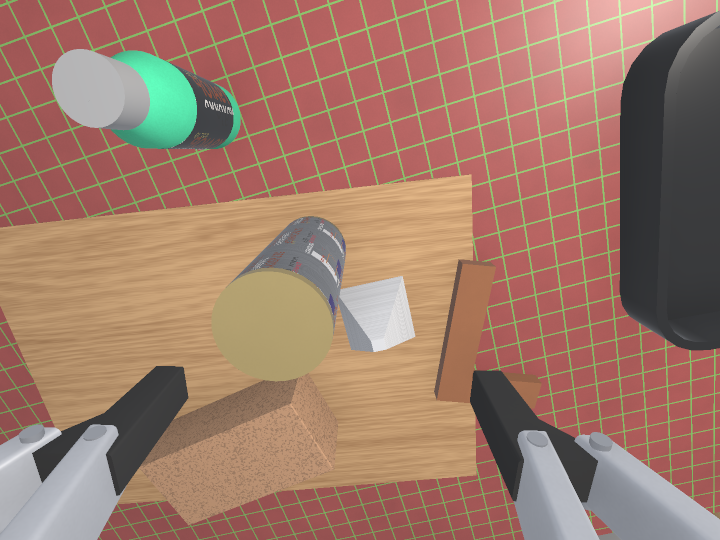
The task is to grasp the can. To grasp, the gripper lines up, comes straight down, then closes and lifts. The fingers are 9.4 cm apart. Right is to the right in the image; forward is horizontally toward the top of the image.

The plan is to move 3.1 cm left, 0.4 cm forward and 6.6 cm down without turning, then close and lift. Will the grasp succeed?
Yes.
